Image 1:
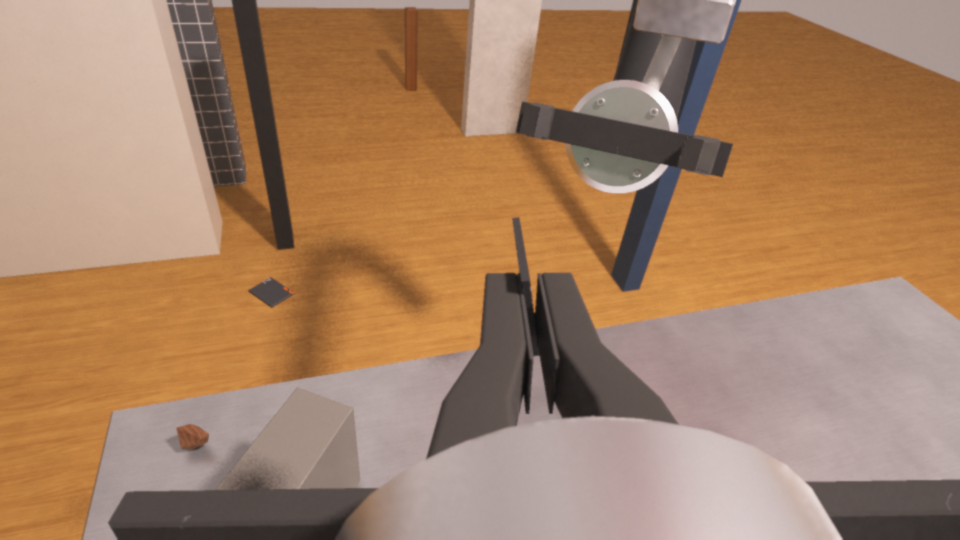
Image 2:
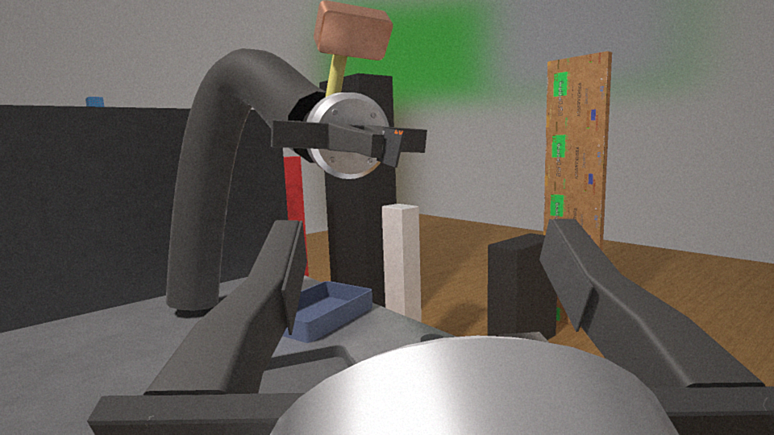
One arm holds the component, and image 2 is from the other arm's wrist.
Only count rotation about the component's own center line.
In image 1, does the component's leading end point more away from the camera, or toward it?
Away
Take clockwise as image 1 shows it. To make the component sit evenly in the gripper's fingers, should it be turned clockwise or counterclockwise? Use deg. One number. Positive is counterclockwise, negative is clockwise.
-9
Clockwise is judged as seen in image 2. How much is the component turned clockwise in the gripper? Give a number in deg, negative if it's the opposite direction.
9
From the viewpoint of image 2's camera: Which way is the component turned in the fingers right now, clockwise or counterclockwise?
Clockwise
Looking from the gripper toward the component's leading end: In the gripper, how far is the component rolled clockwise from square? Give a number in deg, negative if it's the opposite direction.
-9
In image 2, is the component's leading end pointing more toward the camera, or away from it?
Toward
